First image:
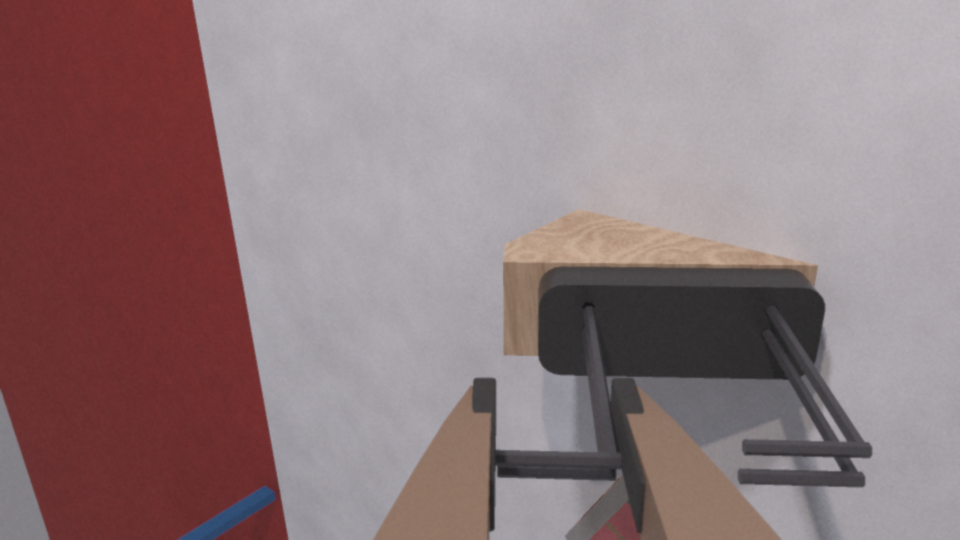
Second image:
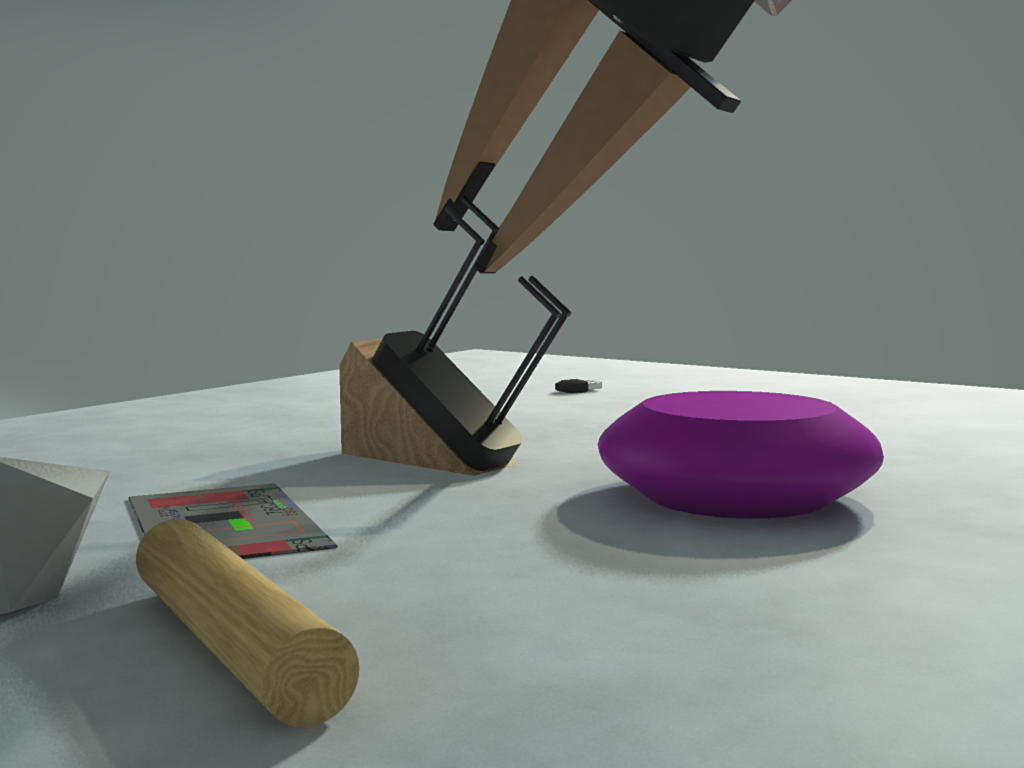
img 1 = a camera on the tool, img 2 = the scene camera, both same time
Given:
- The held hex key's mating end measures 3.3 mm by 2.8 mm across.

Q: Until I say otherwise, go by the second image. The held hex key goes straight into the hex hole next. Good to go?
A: Yes. It's lined up and straight, so slide it straight in.
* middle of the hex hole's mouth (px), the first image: [588, 307]
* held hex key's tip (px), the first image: [588, 310]
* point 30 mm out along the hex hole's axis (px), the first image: [597, 361]
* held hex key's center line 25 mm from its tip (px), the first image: [595, 355]
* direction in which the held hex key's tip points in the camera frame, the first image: [0.06, -0.40, 0.91]
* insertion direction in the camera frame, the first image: [0.06, -0.40, 0.91]
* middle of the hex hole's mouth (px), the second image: [429, 349]
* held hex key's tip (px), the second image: [430, 346]
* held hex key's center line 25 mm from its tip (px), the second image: [454, 305]
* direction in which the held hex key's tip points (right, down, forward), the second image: [-0.46, 0.75, 0.47]
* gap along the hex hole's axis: 1.7 mm
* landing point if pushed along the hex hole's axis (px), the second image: [429, 349]
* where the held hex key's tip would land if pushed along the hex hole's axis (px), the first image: [588, 307]
